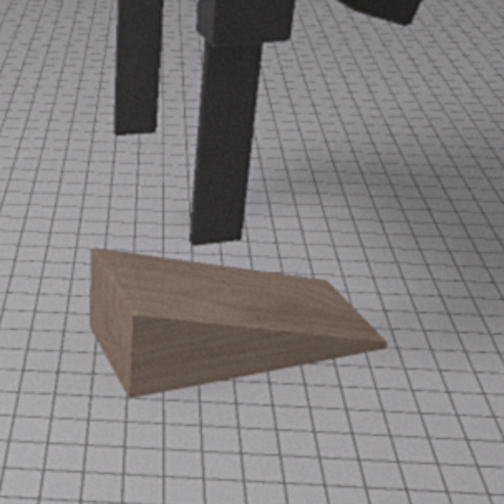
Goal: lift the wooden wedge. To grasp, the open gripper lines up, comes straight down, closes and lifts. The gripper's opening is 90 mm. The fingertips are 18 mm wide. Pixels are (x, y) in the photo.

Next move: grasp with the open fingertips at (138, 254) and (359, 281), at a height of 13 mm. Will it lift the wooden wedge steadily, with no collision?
No
